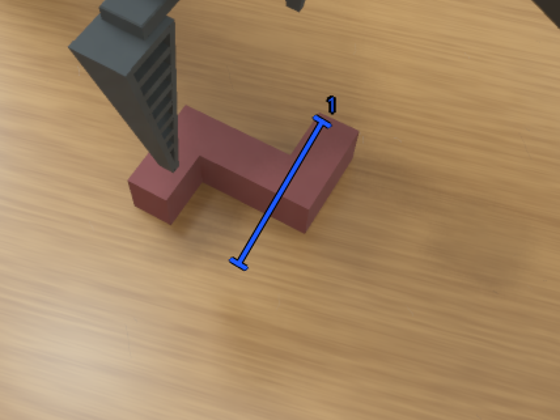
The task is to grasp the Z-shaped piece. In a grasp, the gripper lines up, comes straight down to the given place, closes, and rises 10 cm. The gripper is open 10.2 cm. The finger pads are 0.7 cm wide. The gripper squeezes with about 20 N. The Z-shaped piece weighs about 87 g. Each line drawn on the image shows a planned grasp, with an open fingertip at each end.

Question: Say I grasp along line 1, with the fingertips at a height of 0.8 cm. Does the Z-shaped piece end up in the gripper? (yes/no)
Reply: yes
